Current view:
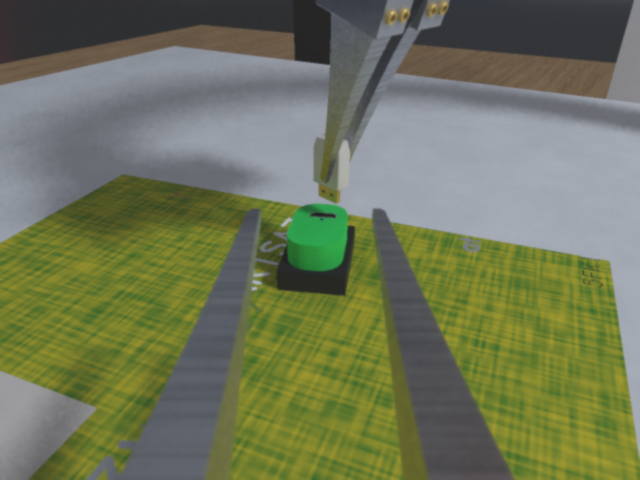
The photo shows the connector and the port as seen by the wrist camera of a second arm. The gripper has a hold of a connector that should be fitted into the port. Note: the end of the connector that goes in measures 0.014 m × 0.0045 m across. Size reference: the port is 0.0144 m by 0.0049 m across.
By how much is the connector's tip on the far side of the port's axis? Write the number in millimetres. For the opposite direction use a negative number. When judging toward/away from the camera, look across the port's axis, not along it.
-1
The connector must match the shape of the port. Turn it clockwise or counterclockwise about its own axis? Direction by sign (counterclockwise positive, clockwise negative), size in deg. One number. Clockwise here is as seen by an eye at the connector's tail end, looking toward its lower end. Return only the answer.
36.0
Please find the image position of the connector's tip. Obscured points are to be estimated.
(330, 198)
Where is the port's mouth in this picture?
(323, 215)
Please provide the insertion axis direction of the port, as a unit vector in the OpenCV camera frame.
[0.02, 0.85, 0.52]
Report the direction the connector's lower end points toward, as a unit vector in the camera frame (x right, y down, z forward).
[-0.01, 0.86, 0.51]
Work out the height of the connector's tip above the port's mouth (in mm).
11 mm
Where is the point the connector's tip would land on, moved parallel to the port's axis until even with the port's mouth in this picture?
(330, 216)
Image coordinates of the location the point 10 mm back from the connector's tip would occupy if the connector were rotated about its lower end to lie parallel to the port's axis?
(330, 182)
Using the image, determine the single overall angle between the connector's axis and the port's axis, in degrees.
1.4°
